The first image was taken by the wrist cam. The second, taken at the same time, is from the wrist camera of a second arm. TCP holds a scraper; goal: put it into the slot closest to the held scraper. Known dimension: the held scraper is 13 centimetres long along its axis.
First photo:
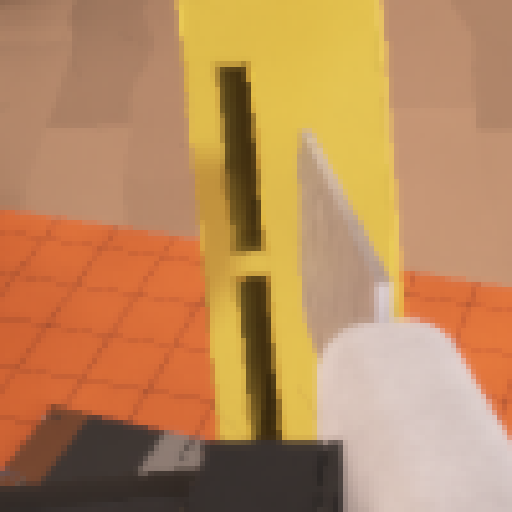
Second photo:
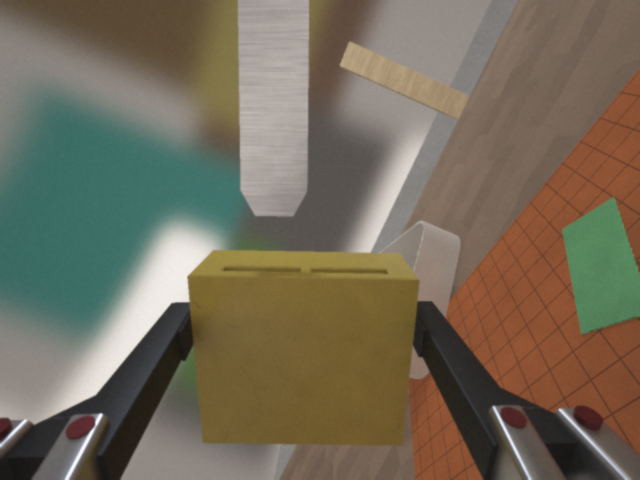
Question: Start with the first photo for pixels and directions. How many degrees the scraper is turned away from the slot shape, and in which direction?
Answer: 4° clockwise
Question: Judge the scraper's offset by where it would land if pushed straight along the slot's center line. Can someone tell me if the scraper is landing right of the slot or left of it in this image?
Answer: It's landing right of it.
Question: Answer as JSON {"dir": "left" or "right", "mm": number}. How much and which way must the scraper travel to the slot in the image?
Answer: {"dir": "left", "mm": 8.2}
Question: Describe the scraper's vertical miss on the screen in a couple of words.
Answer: Too far down
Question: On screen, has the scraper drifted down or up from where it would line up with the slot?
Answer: Down
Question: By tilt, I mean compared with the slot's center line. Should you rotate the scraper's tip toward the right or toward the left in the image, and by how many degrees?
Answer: Toward the right, 8°
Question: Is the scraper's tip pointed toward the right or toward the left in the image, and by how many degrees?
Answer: Toward the left, 8°
